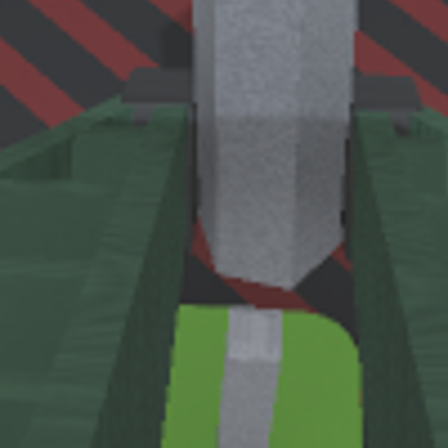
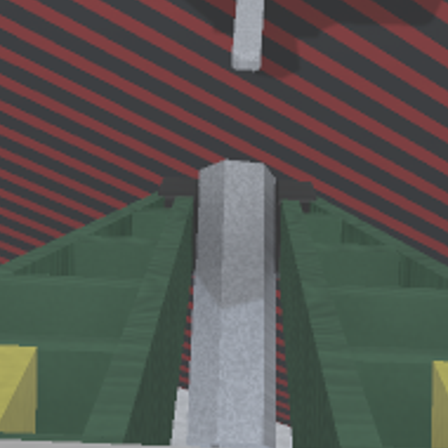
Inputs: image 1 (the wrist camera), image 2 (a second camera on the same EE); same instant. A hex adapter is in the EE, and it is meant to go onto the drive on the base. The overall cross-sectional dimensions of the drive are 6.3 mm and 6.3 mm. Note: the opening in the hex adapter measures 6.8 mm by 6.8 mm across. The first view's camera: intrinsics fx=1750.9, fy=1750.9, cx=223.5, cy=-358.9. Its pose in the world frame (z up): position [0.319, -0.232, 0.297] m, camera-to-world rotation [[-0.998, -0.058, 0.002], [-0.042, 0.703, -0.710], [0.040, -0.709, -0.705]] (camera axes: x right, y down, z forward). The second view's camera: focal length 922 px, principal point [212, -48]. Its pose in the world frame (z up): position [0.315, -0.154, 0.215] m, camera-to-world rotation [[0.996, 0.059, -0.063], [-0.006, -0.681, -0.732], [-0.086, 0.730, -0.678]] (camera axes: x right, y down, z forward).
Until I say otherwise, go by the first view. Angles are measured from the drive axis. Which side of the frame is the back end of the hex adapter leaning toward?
Left
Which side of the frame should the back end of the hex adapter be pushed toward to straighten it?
Right
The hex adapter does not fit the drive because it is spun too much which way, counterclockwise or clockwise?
counterclockwise
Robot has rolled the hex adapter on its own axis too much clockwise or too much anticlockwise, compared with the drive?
anticlockwise
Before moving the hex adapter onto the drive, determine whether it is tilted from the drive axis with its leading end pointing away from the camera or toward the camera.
toward
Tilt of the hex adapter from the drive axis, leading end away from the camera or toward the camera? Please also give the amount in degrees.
toward, 8 deg
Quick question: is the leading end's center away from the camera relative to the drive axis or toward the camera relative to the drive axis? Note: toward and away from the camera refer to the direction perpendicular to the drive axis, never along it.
toward
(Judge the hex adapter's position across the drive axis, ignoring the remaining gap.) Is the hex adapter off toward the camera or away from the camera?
toward the camera
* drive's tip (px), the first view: [255, 328]
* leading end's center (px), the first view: [268, 227]
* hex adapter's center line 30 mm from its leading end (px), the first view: [272, 40]
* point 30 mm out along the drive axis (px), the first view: [270, 207]
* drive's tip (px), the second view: [245, 65]
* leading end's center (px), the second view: [237, 173]
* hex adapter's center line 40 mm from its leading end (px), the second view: [233, 388]
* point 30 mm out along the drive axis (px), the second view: [236, 185]
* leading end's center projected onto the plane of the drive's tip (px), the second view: [246, 61]
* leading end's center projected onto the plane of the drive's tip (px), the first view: [255, 340]
